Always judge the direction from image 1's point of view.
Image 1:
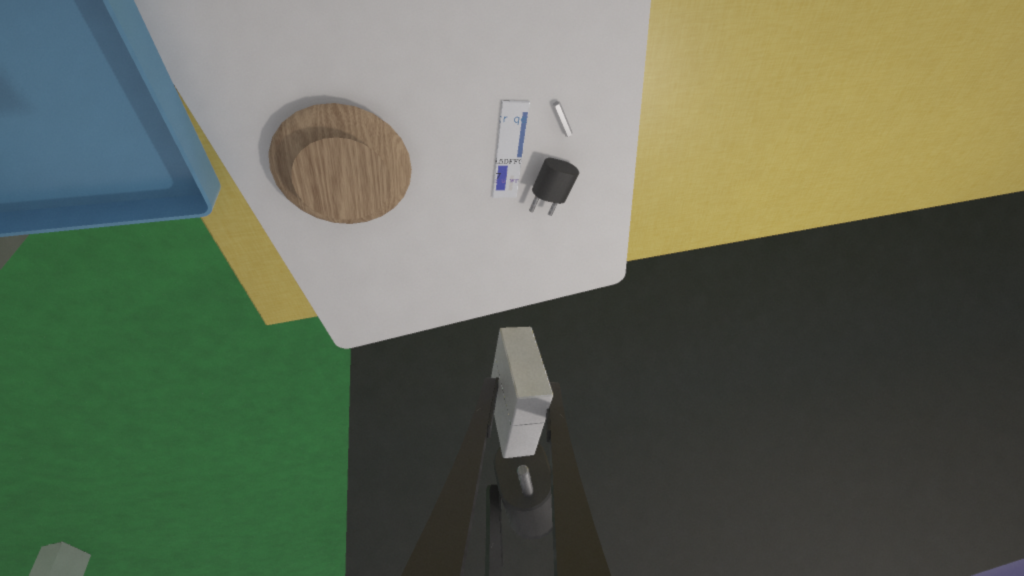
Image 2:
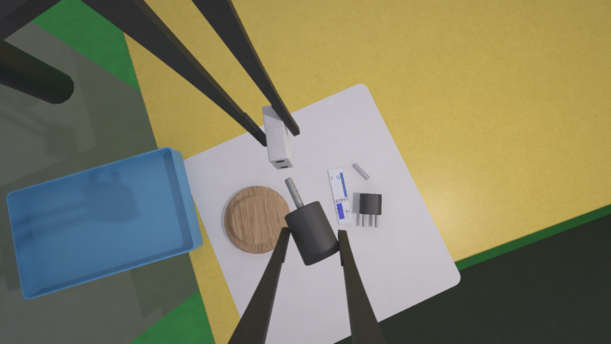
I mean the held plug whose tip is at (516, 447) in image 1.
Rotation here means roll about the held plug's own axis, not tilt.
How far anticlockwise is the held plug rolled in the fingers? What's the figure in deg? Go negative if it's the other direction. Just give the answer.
-1
